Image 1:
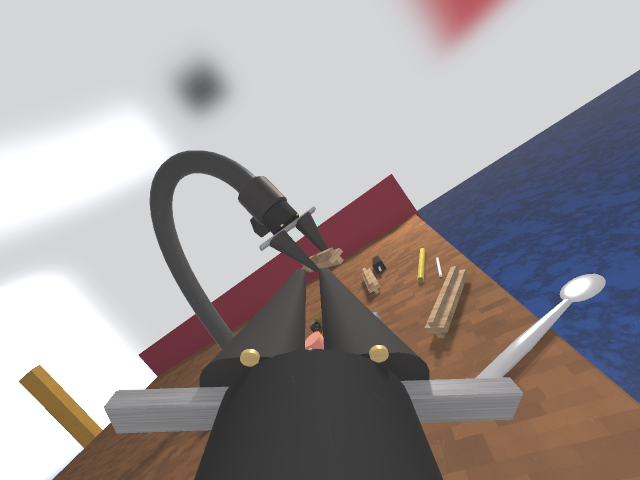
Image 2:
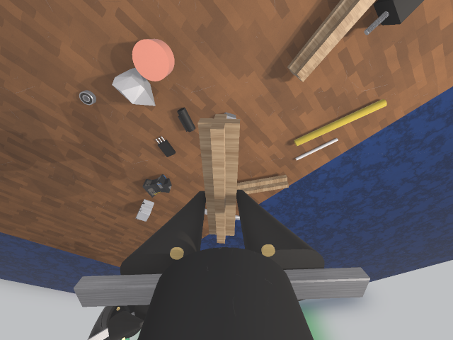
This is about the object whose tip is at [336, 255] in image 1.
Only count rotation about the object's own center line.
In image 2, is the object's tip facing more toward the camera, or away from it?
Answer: Away

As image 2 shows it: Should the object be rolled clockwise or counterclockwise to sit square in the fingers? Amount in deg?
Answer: Counterclockwise, 6.4 deg
